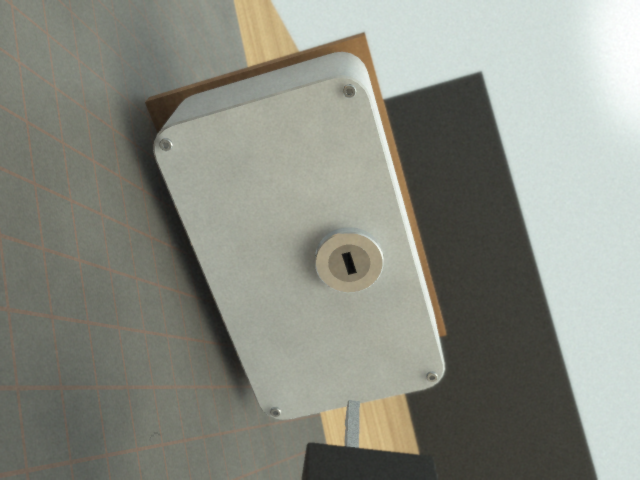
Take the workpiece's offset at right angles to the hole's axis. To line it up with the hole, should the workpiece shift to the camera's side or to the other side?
the camera's side

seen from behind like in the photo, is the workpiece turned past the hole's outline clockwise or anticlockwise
clockwise

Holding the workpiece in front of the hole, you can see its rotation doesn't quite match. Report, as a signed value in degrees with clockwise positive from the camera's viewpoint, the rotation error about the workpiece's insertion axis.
+24 degrees

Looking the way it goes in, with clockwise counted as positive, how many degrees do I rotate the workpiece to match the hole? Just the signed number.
-24
